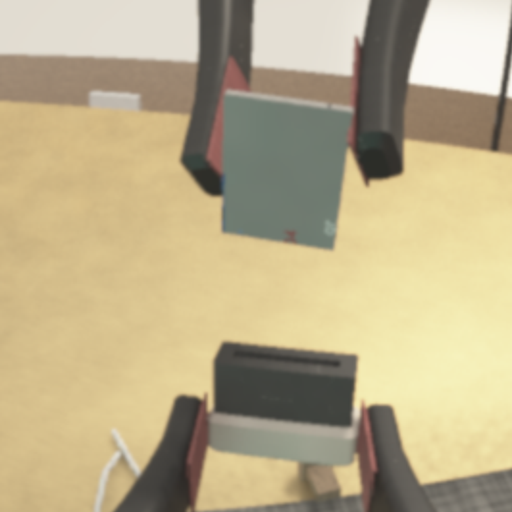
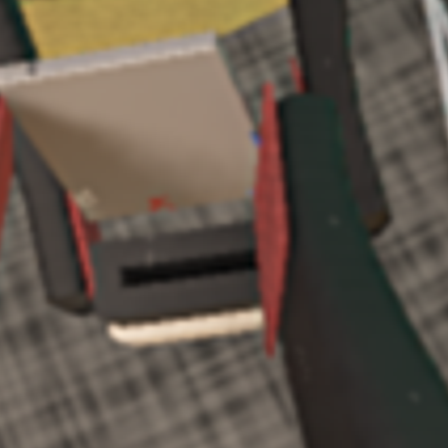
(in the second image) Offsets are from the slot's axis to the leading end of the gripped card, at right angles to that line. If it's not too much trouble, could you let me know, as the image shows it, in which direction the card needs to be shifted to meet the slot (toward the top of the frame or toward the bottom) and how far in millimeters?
Toward the bottom of the frame, 3.9 mm
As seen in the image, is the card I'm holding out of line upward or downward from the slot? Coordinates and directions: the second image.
upward
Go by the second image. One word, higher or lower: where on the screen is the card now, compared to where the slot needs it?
higher
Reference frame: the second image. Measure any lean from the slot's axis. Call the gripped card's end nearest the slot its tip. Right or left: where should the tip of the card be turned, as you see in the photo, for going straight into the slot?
left
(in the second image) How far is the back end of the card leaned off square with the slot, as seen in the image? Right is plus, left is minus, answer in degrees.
-6°
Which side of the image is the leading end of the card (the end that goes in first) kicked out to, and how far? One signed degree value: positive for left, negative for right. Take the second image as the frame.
-6°
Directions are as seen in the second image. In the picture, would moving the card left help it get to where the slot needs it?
Yes
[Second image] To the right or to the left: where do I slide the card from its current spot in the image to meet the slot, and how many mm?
To the left, 2.0 mm
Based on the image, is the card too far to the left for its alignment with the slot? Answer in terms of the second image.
No
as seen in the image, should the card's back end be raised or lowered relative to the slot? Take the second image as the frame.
it should be lowered.
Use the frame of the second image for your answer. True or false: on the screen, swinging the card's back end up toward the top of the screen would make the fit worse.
True
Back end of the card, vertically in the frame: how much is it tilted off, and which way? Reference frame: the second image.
17°, up
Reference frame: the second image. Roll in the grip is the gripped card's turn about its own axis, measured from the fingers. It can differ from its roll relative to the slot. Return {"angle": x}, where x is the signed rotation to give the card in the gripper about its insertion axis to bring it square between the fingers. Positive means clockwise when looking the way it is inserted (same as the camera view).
{"angle": 3}
